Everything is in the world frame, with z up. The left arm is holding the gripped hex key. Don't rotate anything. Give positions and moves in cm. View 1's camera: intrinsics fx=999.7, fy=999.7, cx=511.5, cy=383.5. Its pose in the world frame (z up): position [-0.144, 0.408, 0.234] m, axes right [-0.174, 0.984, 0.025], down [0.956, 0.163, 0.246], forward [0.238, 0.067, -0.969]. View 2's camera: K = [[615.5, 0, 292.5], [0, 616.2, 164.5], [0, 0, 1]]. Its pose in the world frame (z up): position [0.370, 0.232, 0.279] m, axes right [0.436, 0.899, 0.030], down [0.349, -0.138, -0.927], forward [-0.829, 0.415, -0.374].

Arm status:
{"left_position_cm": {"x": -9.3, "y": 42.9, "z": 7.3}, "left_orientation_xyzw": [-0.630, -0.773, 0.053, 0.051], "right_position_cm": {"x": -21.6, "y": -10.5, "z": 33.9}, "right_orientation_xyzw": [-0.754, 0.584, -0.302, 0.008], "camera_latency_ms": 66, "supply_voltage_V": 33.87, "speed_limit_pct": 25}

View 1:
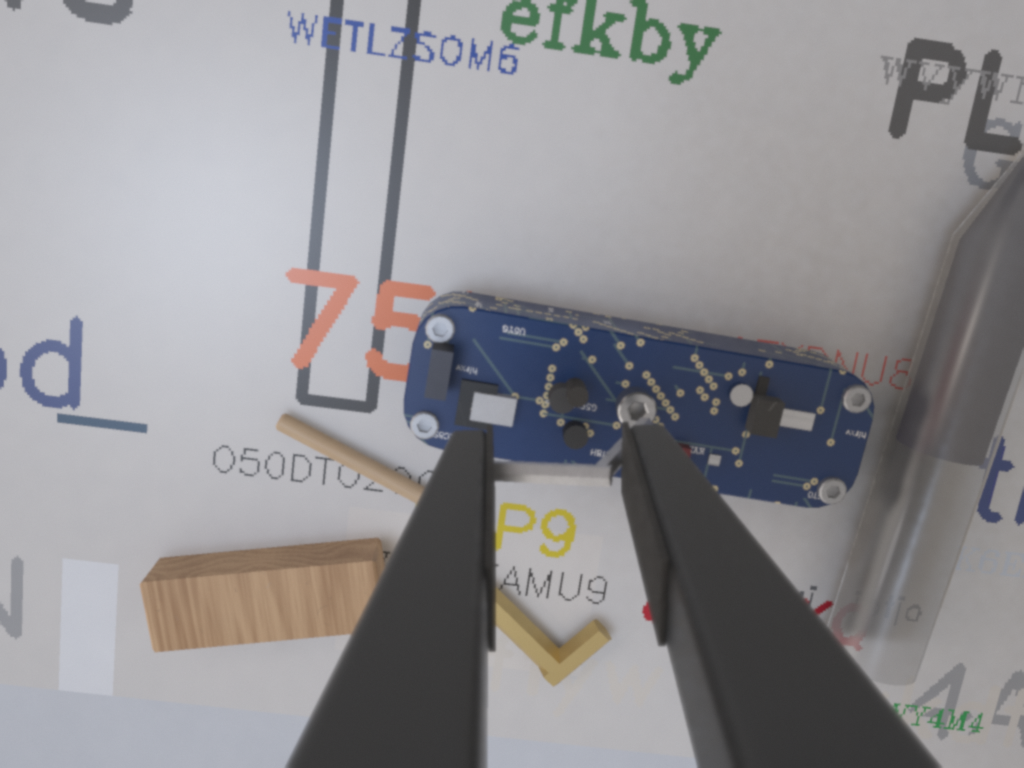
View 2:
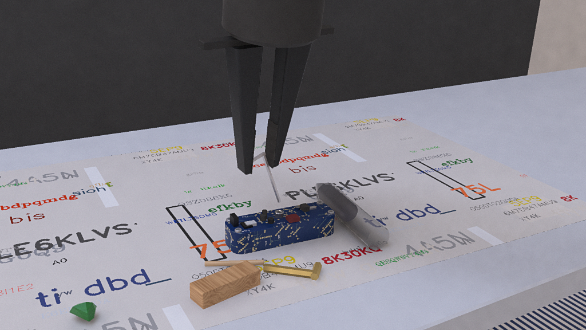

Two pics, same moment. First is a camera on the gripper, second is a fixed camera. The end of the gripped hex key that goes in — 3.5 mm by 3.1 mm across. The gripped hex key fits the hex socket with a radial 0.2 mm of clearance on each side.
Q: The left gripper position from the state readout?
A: {"x": -9.3, "y": 42.9, "z": 7.3}
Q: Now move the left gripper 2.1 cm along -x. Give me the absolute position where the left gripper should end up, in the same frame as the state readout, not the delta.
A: {"x": -11.4, "y": 42.9, "z": 7.3}
